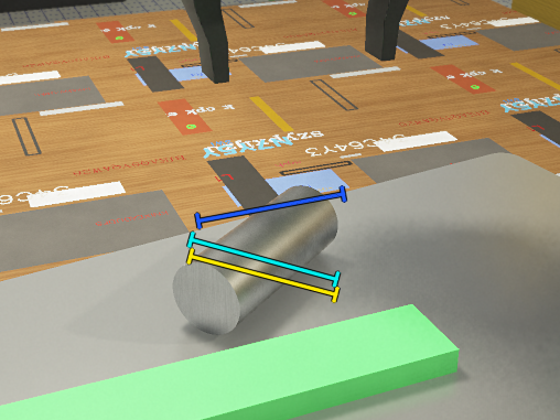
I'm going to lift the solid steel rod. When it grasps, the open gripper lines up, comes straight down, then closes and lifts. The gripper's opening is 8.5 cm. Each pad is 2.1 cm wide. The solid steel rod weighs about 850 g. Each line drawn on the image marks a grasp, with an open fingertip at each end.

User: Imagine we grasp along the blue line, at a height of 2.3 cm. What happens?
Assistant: It slips out as the fingers close.
